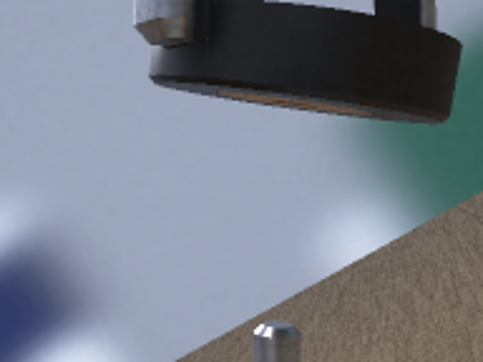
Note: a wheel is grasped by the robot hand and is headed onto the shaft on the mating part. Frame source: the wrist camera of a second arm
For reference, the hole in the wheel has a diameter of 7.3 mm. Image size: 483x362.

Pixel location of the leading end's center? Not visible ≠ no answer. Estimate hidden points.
[293, 103]
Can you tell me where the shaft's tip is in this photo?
[277, 324]
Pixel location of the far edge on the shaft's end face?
[277, 320]
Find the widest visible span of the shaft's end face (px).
31 px
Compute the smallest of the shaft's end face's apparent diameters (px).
7 px
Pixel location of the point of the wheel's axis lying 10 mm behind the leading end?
[304, 32]
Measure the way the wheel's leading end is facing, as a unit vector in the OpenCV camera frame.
[-0.14, 0.99, 0.08]
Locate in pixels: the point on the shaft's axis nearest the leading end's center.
[279, 103]
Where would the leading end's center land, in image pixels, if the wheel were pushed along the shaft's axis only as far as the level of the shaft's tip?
[291, 325]
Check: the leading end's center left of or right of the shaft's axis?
Right
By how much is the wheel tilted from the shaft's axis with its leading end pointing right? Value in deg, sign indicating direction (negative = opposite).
-8
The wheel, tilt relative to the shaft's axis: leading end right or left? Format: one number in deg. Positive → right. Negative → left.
-8
